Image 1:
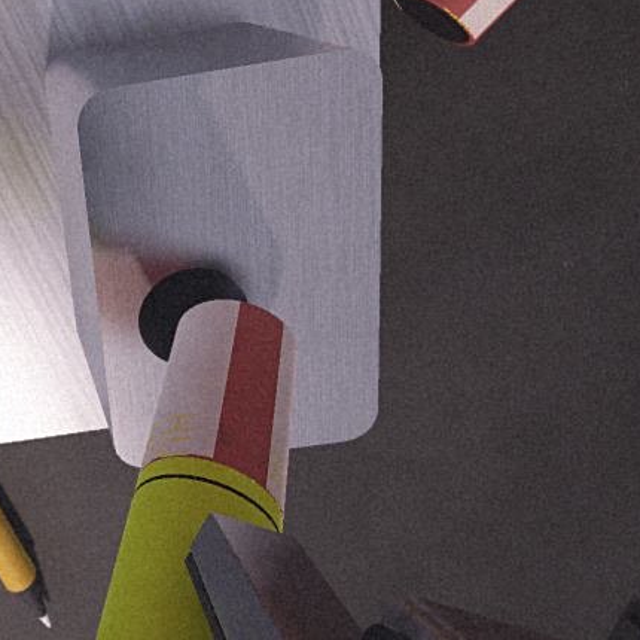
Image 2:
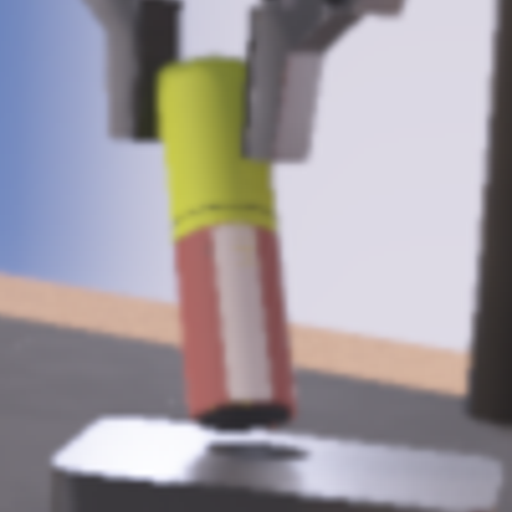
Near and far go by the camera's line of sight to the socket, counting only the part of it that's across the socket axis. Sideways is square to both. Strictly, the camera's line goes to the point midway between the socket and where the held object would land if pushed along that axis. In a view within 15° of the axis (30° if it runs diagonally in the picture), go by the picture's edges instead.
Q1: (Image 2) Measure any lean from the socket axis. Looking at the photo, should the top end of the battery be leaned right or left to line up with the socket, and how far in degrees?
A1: Right, 9°
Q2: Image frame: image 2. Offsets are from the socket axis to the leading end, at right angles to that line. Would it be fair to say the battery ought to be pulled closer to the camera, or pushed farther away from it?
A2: pushed
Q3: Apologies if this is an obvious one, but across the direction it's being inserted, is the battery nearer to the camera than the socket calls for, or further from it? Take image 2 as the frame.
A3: nearer
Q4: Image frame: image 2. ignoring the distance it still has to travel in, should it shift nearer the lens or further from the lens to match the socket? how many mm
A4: further from the lens, 5.2 mm
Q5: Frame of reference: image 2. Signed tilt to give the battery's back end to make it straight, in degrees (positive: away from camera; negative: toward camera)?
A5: -29°
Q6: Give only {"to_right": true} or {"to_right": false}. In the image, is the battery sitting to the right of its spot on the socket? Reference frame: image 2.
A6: {"to_right": false}
